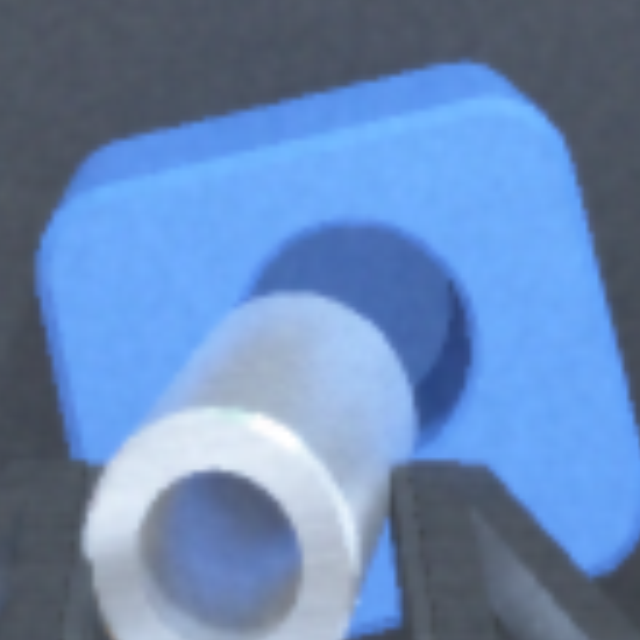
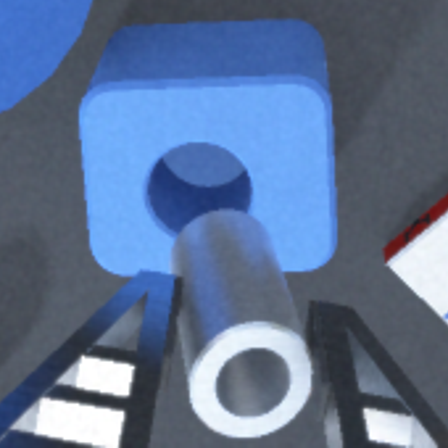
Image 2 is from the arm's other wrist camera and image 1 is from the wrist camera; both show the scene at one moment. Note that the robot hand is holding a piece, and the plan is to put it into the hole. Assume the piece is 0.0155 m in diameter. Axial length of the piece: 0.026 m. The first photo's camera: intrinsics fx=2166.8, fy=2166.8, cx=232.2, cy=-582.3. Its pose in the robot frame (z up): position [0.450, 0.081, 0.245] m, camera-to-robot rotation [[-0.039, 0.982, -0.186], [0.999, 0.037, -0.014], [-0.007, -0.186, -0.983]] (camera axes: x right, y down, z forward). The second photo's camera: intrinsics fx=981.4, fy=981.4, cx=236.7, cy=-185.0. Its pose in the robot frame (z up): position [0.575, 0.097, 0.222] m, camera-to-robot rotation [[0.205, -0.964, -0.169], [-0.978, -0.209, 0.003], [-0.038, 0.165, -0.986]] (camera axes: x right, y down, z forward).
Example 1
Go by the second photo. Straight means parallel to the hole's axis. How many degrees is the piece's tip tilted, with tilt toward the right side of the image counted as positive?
-11.4°
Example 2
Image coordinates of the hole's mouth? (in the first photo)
(354, 349)
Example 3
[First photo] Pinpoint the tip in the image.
(298, 415)
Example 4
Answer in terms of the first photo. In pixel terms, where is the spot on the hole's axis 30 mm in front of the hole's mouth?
(378, 467)
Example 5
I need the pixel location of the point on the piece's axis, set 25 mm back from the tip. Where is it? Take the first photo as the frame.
(220, 556)
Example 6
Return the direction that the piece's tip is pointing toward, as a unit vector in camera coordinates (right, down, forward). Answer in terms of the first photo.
[0.20, 0.13, 0.97]
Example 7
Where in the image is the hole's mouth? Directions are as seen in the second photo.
(199, 193)
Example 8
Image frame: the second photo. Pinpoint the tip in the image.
(221, 258)
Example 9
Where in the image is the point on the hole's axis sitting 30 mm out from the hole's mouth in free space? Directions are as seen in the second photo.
(182, 315)
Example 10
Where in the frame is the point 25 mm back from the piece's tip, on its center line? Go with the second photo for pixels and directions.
(252, 379)
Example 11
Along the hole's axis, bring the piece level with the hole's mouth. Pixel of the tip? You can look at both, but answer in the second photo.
(227, 195)
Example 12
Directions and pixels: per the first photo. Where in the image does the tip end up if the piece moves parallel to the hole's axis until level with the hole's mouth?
(293, 354)
